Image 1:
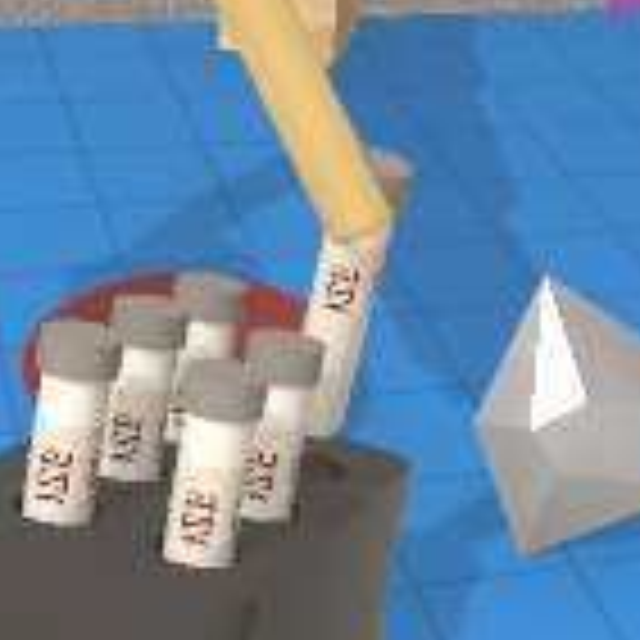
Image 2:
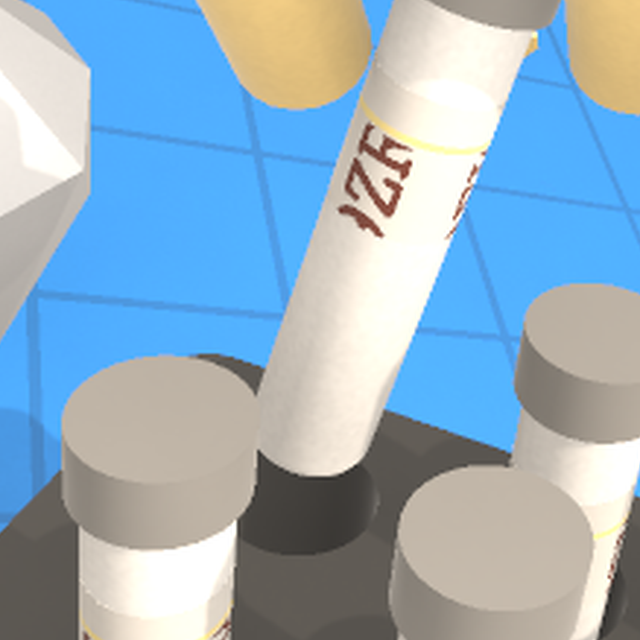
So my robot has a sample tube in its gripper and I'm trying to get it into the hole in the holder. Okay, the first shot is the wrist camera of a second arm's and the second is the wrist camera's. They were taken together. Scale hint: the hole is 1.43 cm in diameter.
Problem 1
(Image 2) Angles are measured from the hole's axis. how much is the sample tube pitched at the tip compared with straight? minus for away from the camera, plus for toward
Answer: +2°
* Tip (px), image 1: (311, 422)
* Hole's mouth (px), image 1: (310, 466)
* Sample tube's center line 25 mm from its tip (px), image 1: (341, 300)
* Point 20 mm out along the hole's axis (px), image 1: (329, 361)
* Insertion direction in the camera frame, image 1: [-0.19, 0.96, 0.22]
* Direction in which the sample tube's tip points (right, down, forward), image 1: [-0.25, 0.88, 0.41]
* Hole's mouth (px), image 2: (299, 496)
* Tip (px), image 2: (306, 438)
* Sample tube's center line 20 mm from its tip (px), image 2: (374, 256)
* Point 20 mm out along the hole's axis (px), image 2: (316, 323)
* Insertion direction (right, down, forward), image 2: [-0.18, 0.85, 0.49]
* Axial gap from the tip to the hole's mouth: 8.2 mm
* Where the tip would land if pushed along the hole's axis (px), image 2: (300, 506)
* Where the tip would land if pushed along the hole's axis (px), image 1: (304, 465)

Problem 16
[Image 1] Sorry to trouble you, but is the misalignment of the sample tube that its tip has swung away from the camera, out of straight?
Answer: Yes

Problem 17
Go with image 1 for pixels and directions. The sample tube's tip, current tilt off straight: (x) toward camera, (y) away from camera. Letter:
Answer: y
